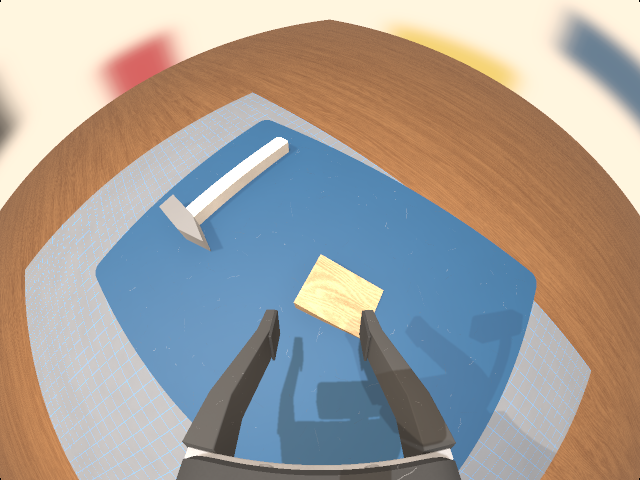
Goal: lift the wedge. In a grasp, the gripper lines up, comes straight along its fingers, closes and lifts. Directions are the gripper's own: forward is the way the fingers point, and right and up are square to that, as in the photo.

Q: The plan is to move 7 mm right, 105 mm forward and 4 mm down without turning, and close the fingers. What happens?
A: It slips out of the fingers as they lift.

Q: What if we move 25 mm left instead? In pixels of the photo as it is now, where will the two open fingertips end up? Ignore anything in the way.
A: (243, 320) and (323, 323)

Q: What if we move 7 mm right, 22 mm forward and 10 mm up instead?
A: (291, 292) and (366, 292)

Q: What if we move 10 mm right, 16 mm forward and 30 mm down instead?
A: (297, 339) and (366, 338)

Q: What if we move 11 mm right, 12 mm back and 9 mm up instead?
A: (292, 323) and (381, 322)

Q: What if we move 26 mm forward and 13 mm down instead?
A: (284, 313) and (354, 314)

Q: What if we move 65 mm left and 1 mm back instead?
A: (191, 315) and (262, 322)

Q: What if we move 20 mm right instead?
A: (309, 322) and (389, 321)
